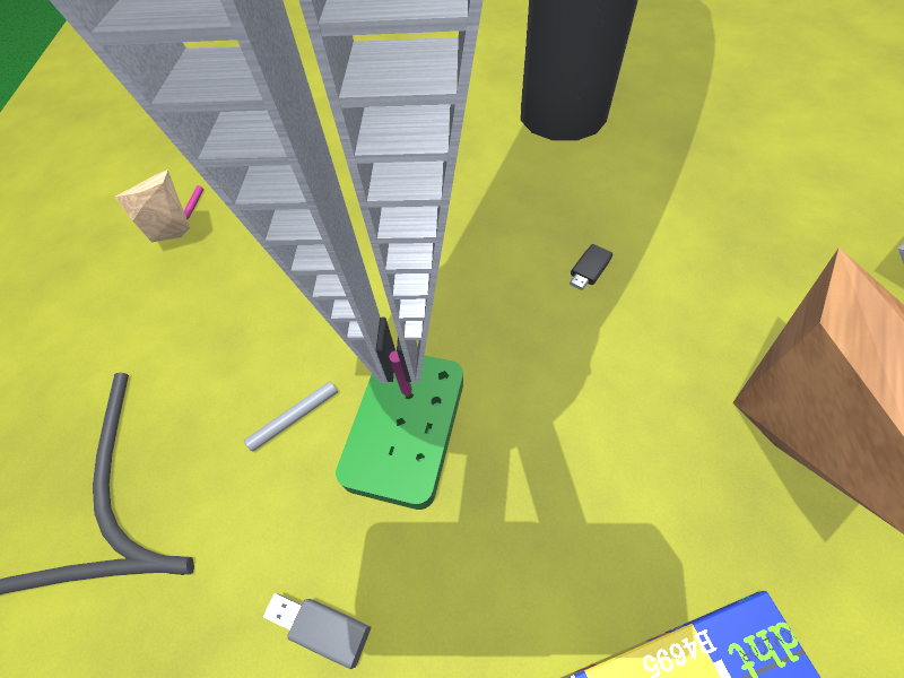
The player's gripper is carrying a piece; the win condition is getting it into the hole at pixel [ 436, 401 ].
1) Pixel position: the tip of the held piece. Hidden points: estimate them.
[407, 392]
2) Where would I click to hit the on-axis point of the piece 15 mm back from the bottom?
[401, 374]
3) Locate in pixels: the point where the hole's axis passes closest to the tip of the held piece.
[430, 370]
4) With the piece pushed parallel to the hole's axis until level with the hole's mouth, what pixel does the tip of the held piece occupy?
[416, 420]
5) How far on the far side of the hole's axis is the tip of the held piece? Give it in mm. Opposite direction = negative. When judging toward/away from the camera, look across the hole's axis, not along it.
-7
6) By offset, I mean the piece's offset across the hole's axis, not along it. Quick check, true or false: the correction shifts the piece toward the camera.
False
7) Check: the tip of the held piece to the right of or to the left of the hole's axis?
Left
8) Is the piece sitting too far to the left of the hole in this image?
Yes
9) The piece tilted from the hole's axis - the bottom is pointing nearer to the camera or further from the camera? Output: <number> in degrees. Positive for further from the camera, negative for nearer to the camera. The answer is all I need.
0
